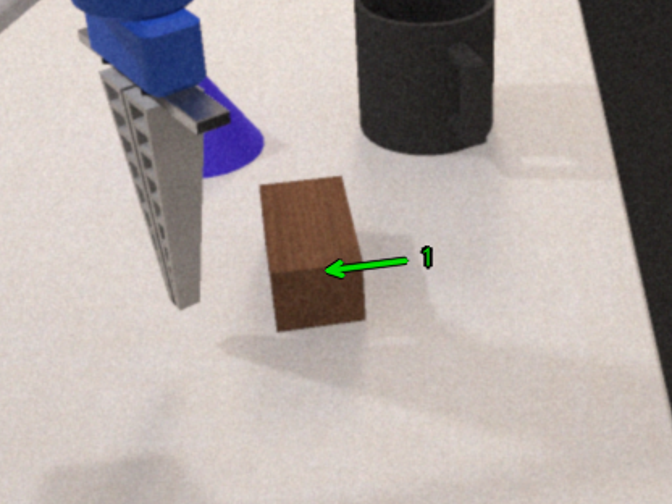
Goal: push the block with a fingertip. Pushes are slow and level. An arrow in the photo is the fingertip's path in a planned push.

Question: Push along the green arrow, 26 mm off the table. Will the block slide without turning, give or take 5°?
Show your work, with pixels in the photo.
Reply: The push goes from (405, 260) to (328, 270).
In the photo, it goes mostly left.
The center of mass is at (310, 250). Projected to the push's height, it's at (309, 235).
The push's line passes below the center of mass.
Pushing left, below the center of mass, turns it clockwise.
Answer: No.
